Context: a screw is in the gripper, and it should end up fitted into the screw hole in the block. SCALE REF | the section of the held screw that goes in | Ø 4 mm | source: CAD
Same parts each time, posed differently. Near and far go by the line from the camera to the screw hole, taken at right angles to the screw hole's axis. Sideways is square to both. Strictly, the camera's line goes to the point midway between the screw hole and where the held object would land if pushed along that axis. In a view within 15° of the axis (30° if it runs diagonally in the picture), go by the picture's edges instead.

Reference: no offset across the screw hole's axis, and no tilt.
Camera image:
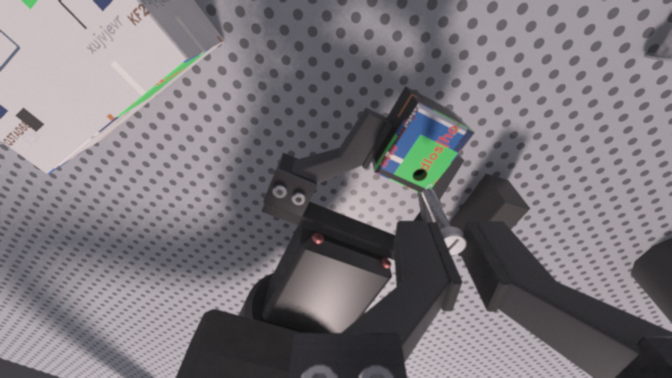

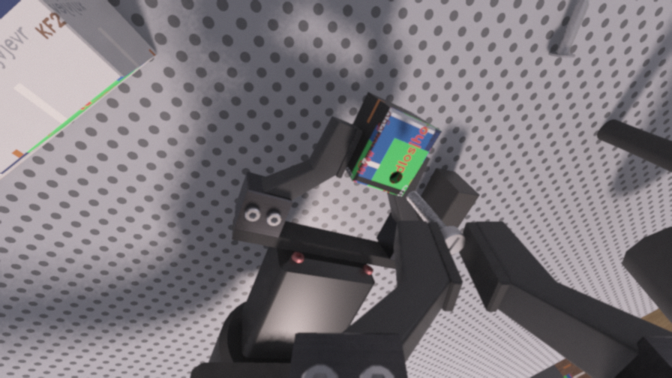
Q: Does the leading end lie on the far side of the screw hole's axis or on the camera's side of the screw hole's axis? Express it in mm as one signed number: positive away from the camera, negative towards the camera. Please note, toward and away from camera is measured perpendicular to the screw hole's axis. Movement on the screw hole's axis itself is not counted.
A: -0.1
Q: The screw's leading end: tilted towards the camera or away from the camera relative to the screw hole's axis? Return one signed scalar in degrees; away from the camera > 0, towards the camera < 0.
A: +2
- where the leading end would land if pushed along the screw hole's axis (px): (396, 177)
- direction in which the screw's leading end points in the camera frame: [-0.21, -0.49, 0.85]

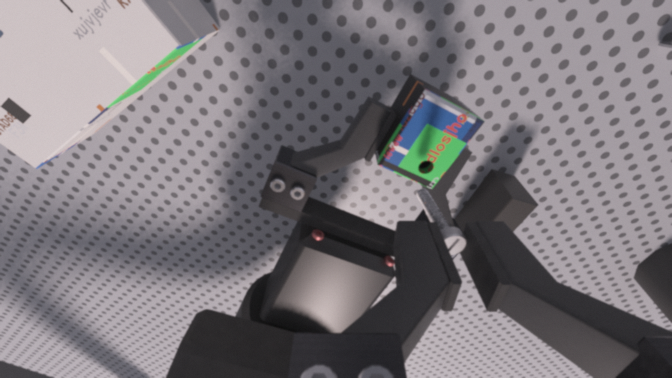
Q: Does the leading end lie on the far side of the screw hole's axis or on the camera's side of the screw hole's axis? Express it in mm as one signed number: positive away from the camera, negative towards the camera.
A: +3.4
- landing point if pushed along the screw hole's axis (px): (416, 180)
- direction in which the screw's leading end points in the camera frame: [-0.07, -0.54, 0.84]

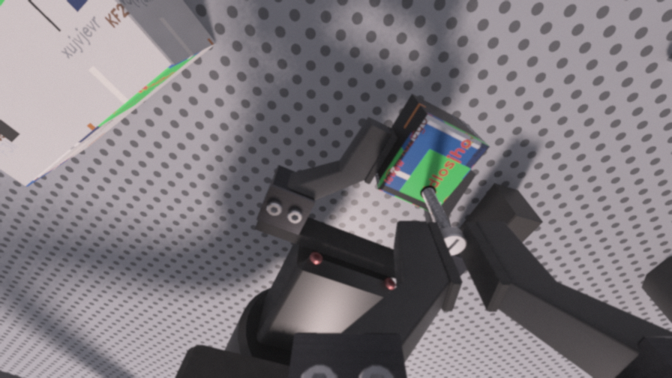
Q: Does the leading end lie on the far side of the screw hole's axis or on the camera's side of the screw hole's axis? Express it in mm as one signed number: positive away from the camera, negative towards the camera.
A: +0.2
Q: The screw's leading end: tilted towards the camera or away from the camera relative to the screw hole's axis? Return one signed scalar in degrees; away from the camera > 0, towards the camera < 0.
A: 0
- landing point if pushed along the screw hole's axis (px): (428, 192)
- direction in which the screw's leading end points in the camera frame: [0.02, -0.54, 0.84]

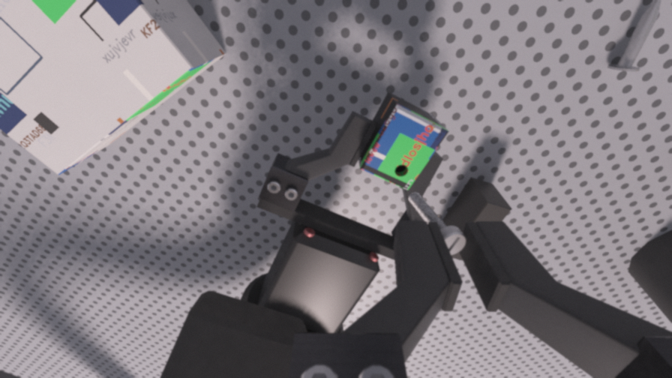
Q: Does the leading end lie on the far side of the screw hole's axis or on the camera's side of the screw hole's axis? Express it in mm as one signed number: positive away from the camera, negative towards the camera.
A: -1.0
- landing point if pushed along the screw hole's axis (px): (401, 168)
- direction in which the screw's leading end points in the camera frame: [-0.18, -0.48, 0.86]
